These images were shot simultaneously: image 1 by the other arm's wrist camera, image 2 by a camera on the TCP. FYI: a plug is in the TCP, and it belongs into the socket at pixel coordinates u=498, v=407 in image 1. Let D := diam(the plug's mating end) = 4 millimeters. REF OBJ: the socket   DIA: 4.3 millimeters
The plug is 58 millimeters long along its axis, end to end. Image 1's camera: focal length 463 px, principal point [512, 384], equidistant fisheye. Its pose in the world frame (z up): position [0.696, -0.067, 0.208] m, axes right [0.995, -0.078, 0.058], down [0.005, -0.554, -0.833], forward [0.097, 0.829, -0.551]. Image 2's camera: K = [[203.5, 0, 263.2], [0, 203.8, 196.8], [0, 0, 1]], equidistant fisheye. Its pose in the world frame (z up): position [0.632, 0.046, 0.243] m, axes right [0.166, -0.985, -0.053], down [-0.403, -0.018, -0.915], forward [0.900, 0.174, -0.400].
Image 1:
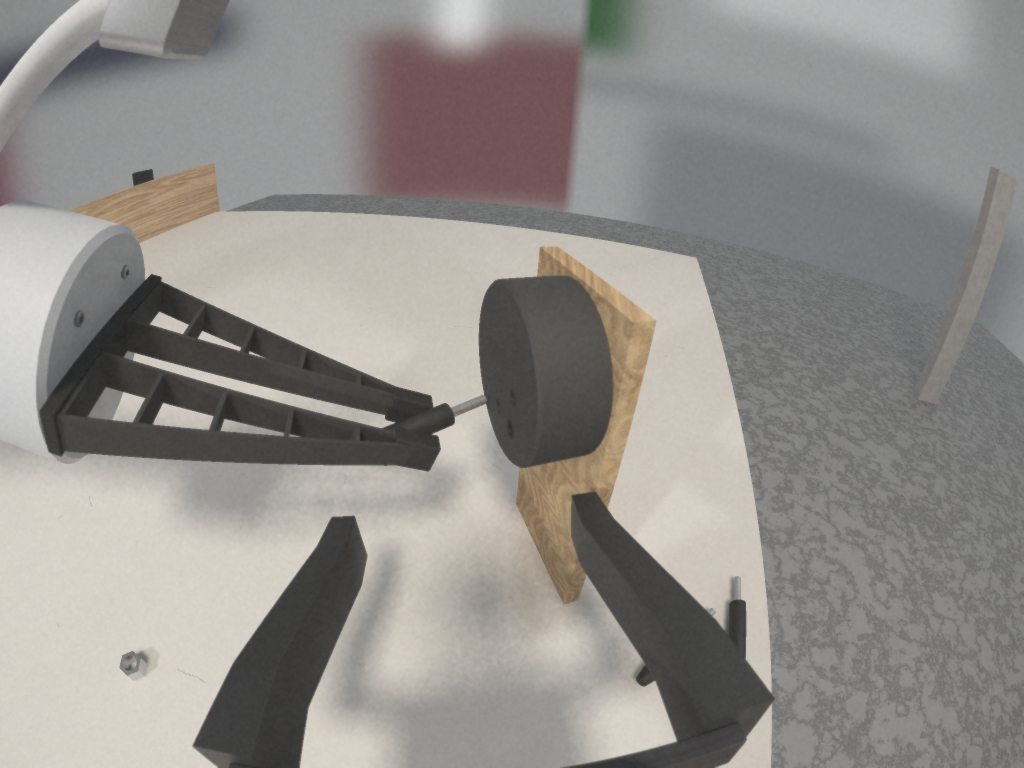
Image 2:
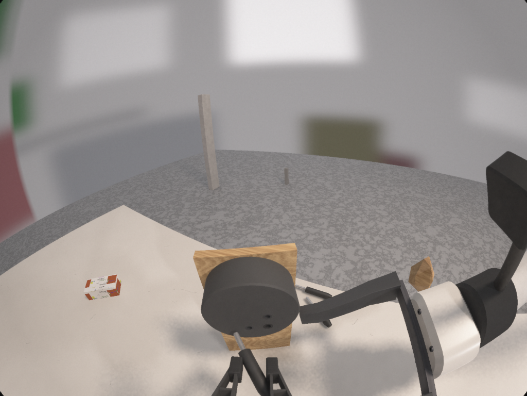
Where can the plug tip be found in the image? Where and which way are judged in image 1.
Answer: [485, 398]

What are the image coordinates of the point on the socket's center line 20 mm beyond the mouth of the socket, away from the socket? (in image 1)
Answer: [448, 415]

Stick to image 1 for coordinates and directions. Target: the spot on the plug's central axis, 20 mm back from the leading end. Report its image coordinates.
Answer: [444, 415]

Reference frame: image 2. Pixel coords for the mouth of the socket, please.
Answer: [249, 327]

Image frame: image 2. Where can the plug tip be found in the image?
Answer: [235, 333]

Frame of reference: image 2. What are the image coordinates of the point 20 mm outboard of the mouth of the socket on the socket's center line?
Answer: [250, 350]

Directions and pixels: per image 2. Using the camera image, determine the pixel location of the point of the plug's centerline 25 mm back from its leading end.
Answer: [248, 359]

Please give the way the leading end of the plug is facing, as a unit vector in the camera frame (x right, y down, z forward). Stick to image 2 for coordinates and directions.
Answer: [-0.43, -0.34, 0.83]

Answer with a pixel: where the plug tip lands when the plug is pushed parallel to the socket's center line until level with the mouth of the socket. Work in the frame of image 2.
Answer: [235, 330]

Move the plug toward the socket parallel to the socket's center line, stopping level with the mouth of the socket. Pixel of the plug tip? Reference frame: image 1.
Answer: [490, 398]

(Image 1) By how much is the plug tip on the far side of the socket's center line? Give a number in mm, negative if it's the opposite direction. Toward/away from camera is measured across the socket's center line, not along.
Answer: 11

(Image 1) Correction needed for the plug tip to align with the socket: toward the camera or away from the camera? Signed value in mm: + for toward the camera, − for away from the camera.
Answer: 11

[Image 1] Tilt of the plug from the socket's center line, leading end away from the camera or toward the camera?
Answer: away

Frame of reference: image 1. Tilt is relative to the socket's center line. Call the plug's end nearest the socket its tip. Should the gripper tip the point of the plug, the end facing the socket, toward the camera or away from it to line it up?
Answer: Toward the camera

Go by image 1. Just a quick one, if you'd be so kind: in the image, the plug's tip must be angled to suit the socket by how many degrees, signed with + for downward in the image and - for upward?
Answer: +13°

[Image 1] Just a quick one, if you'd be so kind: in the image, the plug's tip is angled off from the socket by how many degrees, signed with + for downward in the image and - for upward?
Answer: -13°
